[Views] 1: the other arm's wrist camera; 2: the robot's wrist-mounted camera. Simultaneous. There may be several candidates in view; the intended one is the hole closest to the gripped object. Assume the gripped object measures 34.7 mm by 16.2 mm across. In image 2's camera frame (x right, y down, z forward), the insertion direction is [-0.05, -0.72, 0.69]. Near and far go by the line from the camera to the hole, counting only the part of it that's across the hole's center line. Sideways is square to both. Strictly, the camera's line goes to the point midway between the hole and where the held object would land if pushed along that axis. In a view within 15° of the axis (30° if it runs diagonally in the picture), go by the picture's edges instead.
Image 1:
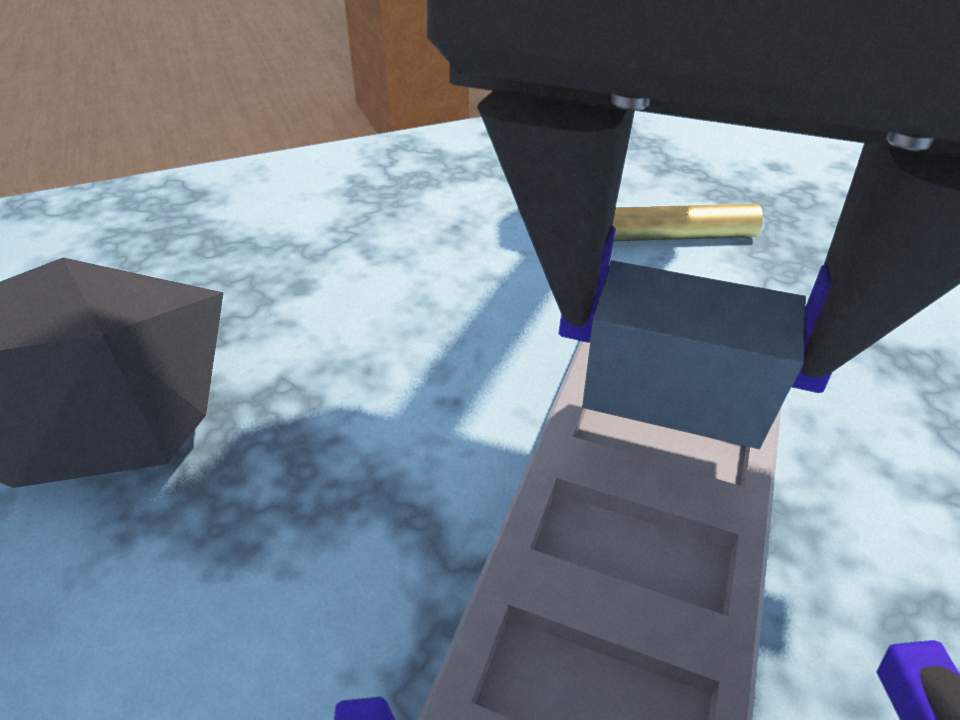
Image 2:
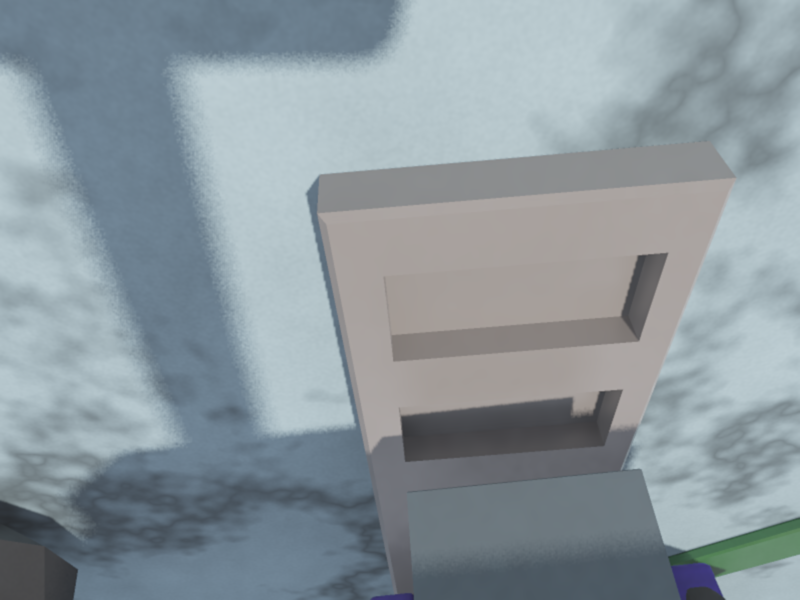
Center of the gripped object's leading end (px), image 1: [673, 397]
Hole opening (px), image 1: [663, 431]
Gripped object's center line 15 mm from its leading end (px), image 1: [687, 349]
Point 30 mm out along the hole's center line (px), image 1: [694, 325]
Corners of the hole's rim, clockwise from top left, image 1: [593, 383], [753, 426], [745, 486], [572, 436]
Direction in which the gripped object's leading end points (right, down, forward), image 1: [0.04, 0.64, 0.77]
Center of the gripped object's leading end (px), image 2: [520, 497]
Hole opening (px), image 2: [507, 427]
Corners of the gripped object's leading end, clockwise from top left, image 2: [406, 491], [641, 467], [621, 502], [416, 522]
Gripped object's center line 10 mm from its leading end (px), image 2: [532, 563]
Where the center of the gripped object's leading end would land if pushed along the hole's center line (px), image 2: [507, 431]
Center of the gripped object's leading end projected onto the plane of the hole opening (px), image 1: [662, 435]
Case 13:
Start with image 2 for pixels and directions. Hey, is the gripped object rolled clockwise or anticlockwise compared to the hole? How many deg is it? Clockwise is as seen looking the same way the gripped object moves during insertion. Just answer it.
3.1 degrees anticlockwise
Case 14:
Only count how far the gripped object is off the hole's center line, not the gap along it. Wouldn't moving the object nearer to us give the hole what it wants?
Yes
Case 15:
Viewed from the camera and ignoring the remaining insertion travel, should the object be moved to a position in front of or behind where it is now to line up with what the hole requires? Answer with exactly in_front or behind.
in_front
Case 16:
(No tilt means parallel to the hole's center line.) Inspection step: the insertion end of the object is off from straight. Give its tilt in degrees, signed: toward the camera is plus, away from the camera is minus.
8.0°
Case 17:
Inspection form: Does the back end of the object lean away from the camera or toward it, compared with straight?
The back end leans 8.0° away from the camera.
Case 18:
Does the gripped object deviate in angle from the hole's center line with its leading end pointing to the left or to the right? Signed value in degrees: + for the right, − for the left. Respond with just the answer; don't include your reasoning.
1.2
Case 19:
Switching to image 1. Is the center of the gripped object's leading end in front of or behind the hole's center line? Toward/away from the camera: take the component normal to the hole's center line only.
In front
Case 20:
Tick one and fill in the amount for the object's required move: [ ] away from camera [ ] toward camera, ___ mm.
Away from camera, 1 mm
